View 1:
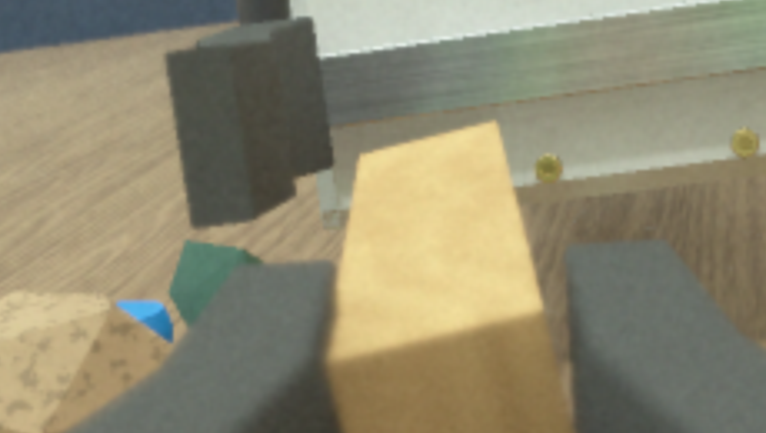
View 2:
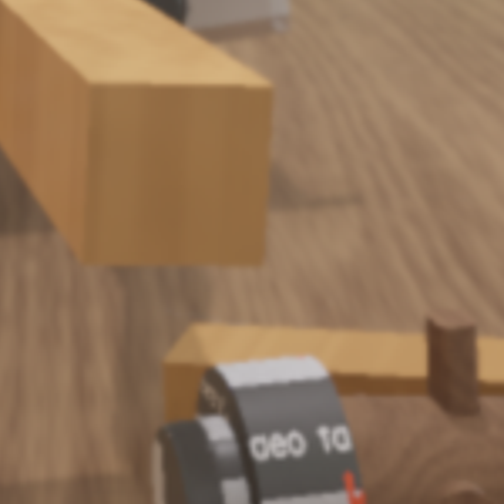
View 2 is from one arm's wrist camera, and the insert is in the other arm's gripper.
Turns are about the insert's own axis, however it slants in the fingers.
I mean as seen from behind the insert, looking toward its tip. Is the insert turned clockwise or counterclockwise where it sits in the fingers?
counterclockwise

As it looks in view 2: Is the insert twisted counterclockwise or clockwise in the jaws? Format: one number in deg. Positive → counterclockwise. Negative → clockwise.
-10

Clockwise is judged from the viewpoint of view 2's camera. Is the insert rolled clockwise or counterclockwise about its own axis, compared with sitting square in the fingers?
clockwise

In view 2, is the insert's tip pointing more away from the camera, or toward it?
toward
